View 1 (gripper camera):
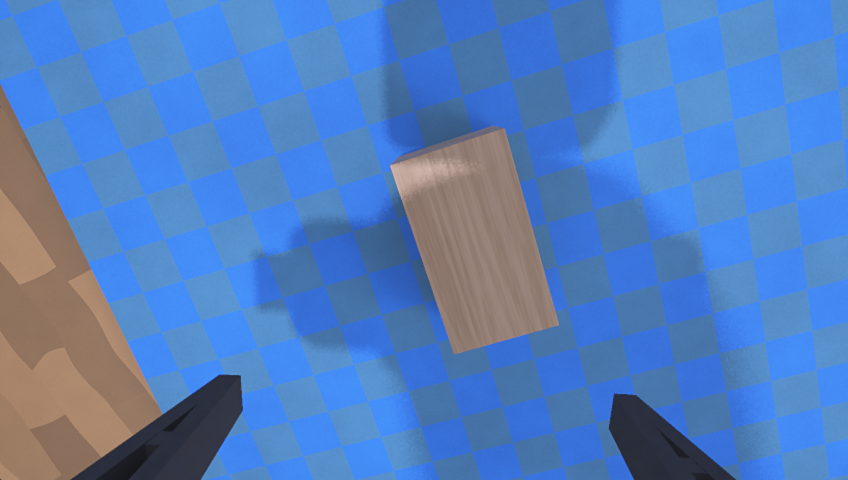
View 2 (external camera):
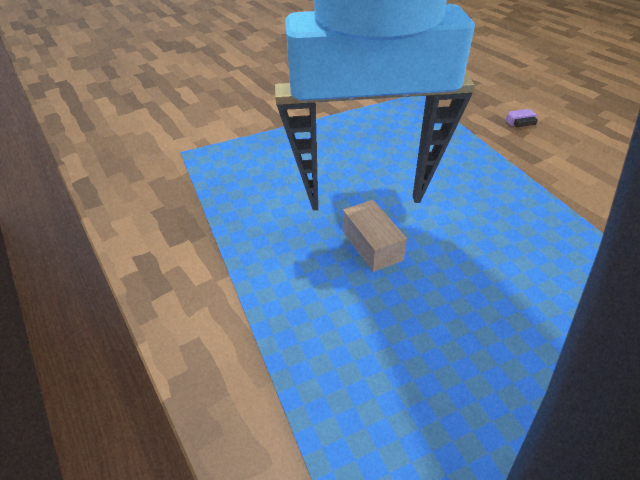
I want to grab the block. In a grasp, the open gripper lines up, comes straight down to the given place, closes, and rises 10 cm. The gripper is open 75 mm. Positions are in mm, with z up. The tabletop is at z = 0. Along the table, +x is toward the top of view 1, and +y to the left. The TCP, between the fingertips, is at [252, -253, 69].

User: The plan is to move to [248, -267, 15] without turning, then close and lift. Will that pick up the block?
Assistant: Yes
